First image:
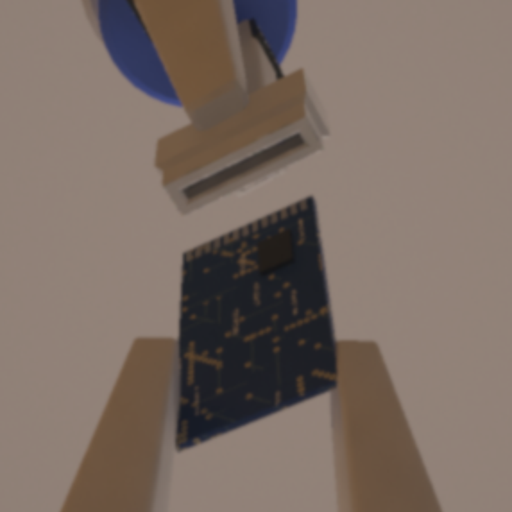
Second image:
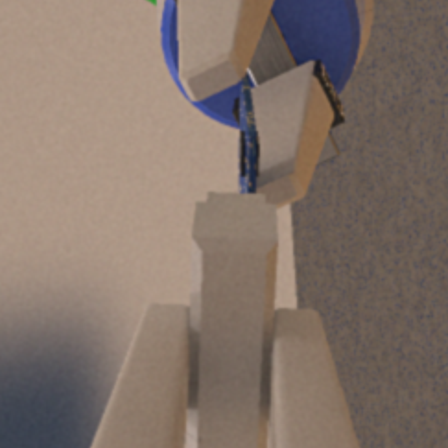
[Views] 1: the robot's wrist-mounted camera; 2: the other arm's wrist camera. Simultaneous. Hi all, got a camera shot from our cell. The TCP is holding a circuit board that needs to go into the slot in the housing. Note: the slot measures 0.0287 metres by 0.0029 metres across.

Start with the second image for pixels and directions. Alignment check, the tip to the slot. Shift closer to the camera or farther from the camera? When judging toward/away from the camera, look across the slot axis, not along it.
farther
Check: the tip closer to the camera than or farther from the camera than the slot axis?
closer
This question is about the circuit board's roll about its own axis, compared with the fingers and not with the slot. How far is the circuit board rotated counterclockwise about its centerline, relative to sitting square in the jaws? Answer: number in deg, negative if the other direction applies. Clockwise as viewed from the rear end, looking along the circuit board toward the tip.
28
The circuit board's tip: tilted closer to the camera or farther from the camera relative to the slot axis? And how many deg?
closer, 1°
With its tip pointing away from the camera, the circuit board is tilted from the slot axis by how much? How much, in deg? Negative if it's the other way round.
-1
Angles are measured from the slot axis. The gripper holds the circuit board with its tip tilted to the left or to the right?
The tip is tilted to the right.
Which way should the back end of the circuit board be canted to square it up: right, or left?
It should be canted right.
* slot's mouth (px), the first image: x=242, y=167
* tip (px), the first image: x=248, y=227
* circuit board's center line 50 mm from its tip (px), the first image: x=255, y=397
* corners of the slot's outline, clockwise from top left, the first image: x=181, y=190, x=299, y=133, x=305, y=144, x=188, y=201
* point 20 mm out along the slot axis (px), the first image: x=244, y=211
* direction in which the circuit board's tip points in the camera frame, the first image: [-0.05, -0.54, 0.84]
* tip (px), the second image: x=251, y=206
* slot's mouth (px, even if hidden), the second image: x=232, y=291
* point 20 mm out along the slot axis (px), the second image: x=234, y=243
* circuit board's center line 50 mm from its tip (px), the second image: x=243, y=130
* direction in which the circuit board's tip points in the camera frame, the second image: [0.05, 0.38, -0.92]
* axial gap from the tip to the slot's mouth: 32.9 mm
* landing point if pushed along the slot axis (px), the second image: x=250, y=280
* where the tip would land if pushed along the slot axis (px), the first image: x=245, y=152
